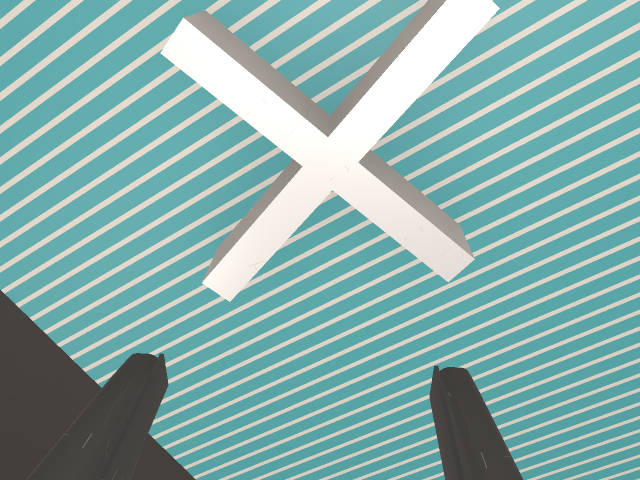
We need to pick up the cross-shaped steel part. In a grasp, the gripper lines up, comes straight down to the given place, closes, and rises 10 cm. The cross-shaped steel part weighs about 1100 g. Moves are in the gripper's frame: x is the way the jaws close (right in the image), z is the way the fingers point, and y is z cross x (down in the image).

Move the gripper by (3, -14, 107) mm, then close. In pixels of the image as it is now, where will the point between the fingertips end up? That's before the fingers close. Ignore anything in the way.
(327, 159)

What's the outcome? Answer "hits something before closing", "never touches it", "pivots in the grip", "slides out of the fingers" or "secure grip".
secure grip

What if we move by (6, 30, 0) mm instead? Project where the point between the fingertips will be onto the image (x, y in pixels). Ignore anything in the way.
(321, 468)

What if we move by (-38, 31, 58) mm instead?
(203, 325)

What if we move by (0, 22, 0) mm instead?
(298, 444)

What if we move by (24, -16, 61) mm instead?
(388, 204)

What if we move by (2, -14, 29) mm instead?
(314, 257)

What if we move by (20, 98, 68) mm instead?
(358, 443)

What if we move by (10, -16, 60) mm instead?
(344, 203)
